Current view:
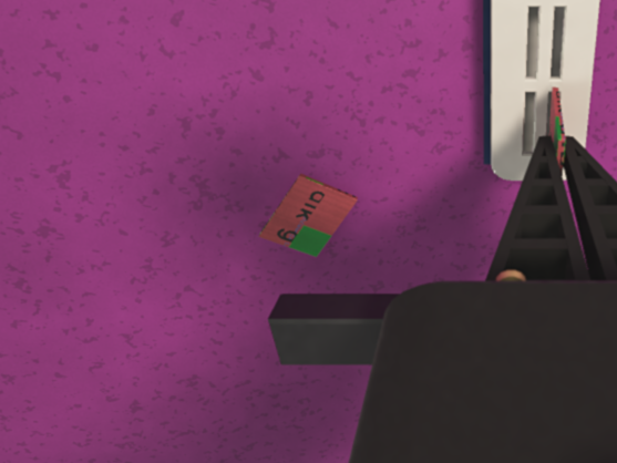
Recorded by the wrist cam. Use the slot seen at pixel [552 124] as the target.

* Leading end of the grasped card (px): (553, 117)
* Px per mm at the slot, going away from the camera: 2.4
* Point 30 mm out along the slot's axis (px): (566, 174)

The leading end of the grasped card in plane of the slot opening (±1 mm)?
Yes
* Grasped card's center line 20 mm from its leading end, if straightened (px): (561, 147)
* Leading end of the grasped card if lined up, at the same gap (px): (552, 125)
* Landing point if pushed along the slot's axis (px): (552, 116)

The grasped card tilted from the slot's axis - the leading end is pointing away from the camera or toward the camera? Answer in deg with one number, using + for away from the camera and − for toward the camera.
-1

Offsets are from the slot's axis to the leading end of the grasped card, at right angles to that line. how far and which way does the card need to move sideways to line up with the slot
0.9 mm left

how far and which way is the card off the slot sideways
0.9 mm right

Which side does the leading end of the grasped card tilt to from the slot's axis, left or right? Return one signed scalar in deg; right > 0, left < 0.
5

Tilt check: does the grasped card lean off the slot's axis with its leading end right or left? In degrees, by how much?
Right, 5°

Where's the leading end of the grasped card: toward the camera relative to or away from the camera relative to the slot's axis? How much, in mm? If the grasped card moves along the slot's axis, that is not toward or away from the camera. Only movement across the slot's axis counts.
Toward, 3.3 mm

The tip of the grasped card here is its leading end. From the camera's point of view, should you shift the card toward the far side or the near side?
The far side
